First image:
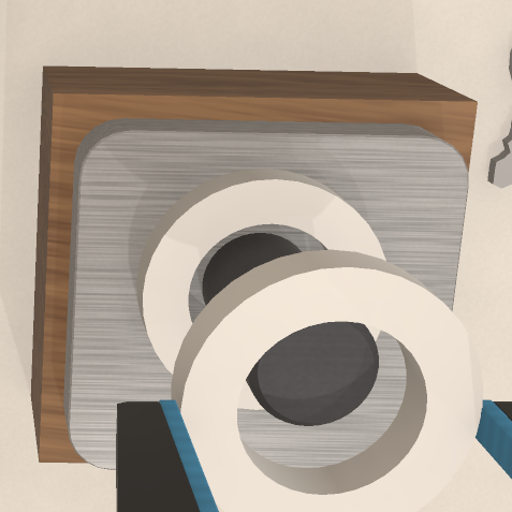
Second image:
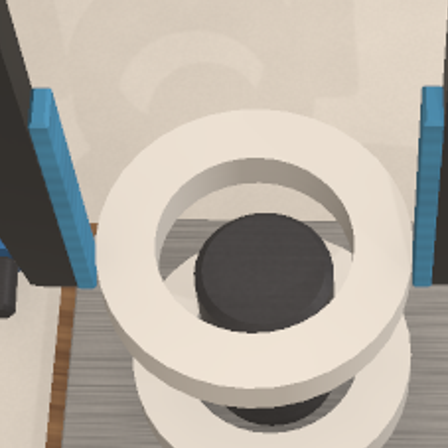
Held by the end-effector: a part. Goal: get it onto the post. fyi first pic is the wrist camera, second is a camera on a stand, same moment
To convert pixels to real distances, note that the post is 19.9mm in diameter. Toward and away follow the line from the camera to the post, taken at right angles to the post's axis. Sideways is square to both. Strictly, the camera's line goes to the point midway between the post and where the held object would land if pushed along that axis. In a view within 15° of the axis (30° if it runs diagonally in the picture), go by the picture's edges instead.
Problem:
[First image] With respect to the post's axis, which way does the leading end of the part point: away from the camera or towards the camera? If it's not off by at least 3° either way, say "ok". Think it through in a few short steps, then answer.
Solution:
If it were straight, the part would be seen about 33° from end-on
It's seen about 34° from end-on
Its back end leans 34 - 33 = 1° away from the camera, so its leading end points towards the camera
Answer: ok

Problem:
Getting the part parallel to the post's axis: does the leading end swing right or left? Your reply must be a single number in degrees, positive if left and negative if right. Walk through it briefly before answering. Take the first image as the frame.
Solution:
Leading end at [315, 386]
10 mm back along its center line: [340, 421]
If it were straight, that would be at [338, 421]
The difference has a component of 1.2 px right
At about 7.27 px/mm, that's 1.2 / 7.27 = 0.2 mm
Its back end leans asin(0.2 / 10) = 1° that way, so its leading end points left
Answer: -1
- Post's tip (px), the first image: [315, 370]
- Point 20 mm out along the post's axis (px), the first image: [364, 441]
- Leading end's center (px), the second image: [256, 266]
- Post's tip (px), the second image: [263, 269]
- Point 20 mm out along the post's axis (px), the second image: [255, 196]
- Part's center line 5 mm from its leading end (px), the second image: [255, 249]
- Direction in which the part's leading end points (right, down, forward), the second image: [-0.03, 0.42, 0.91]
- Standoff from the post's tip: 2.8 mm
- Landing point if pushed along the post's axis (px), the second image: [257, 276]
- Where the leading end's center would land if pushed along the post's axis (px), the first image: [309, 377]

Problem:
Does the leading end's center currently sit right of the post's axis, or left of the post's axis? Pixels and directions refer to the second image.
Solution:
Left

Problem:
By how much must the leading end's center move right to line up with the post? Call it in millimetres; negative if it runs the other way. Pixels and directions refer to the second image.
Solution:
+1.0
